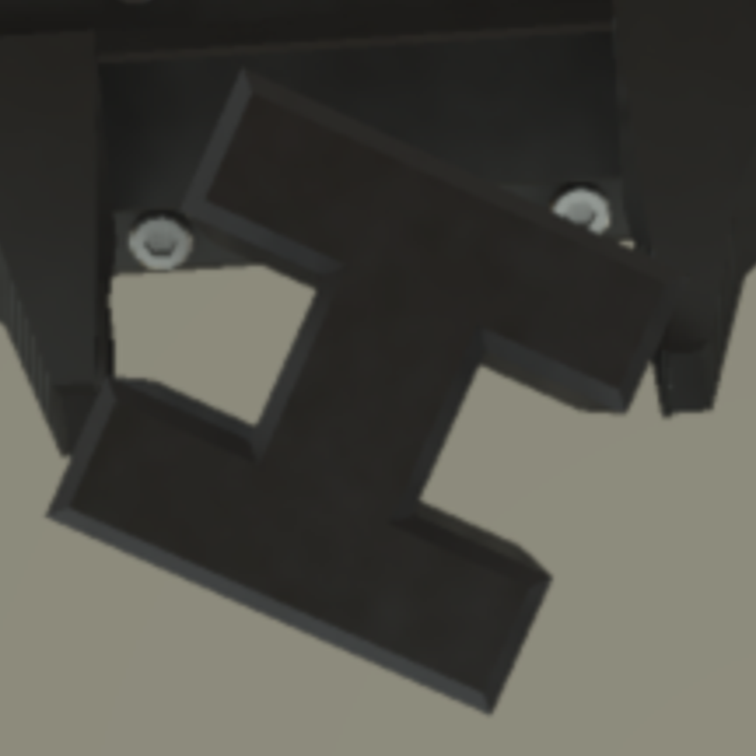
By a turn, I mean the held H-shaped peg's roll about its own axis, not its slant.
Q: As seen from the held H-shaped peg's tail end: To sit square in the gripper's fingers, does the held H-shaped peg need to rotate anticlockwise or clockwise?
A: clockwise
